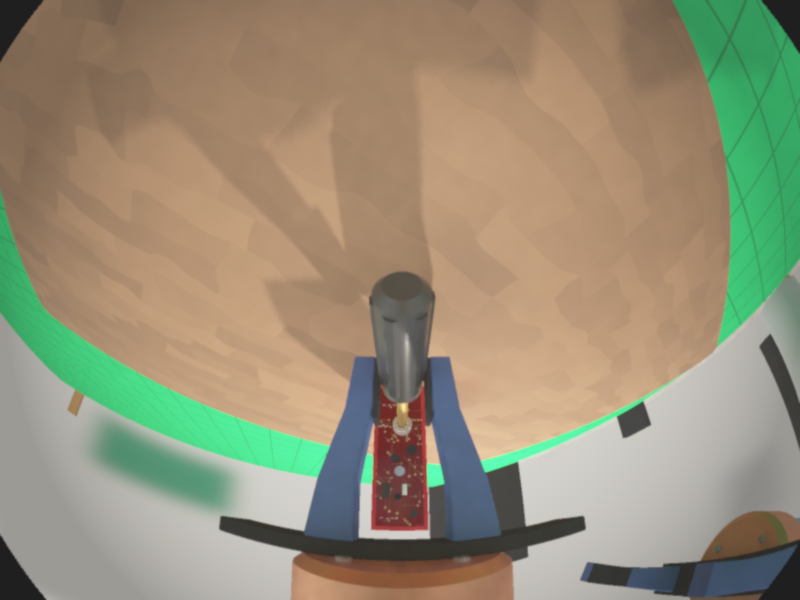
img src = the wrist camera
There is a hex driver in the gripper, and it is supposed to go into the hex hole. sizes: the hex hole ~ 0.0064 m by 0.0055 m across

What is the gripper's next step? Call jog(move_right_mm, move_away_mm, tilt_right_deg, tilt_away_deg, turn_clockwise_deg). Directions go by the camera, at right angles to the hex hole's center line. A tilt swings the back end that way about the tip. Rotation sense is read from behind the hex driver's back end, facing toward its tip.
jog(0.0, 0.0, 0, 0, 0)

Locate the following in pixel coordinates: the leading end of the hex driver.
(402,422)

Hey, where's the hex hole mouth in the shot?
(402,423)

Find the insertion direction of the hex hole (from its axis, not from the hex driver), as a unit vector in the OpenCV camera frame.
[0.00, 0.68, 0.73]

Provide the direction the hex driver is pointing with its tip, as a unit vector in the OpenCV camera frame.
[0.00, 0.68, 0.73]

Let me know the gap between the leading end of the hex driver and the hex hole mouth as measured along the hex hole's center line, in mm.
1.1

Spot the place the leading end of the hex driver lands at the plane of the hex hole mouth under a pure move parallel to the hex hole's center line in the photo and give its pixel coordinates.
(402,423)

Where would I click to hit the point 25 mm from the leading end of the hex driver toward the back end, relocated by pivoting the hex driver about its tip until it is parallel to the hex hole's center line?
(402,408)
